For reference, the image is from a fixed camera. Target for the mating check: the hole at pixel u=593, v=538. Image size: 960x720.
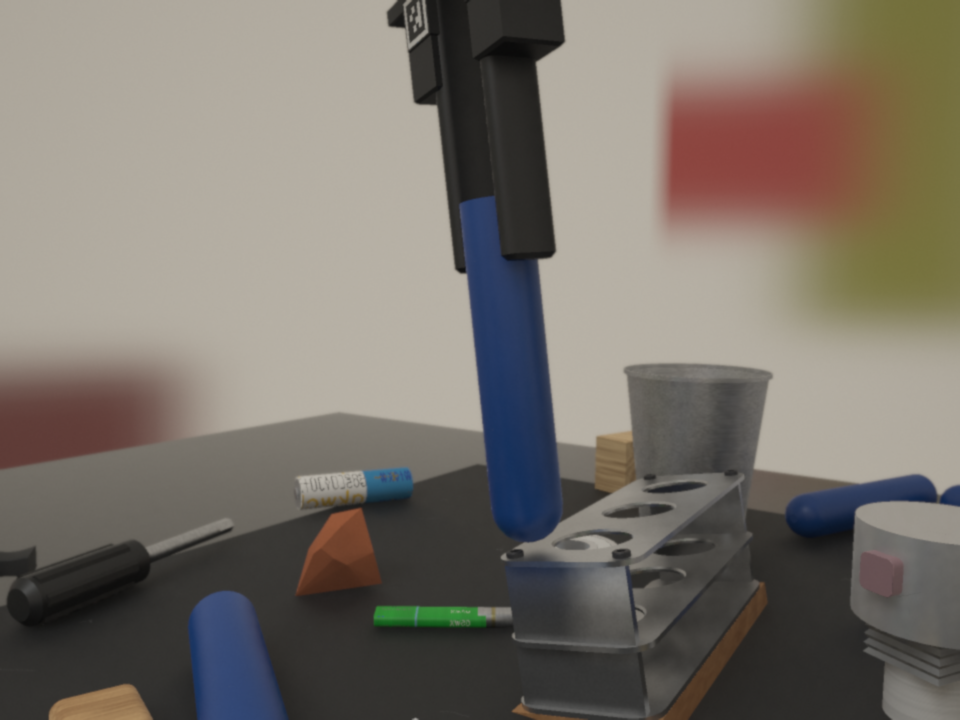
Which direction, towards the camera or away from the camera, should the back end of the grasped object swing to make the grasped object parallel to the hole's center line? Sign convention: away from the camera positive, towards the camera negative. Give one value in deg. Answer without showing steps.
+2

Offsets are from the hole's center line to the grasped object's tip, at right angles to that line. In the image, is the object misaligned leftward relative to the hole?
Yes

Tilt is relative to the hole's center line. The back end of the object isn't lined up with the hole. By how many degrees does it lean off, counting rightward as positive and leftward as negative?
+2°

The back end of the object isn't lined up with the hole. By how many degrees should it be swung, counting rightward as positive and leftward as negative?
-2°

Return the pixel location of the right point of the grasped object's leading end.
(537,540)

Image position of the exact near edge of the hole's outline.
(596,548)

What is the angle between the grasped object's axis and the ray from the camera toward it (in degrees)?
75°

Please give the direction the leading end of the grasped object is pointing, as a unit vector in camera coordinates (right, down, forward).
[0.10, 0.99, 0.05]

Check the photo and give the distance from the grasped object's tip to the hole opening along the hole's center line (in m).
0.002 m

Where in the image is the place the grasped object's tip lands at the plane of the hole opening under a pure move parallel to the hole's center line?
(531,547)

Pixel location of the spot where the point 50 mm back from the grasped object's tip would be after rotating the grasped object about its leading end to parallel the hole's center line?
(507,381)
